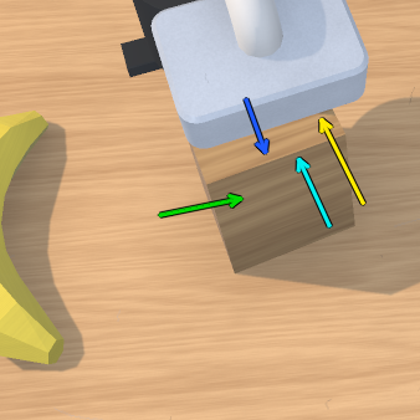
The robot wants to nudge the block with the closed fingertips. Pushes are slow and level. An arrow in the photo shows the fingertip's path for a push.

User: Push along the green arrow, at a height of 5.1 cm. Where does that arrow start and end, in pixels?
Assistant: From (160, 215) to (240, 198)

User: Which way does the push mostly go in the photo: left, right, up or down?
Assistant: right

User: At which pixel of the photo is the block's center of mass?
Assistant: (268, 163)

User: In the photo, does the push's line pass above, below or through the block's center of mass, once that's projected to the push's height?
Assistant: Below it

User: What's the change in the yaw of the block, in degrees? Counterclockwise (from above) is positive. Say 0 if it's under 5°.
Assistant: 25
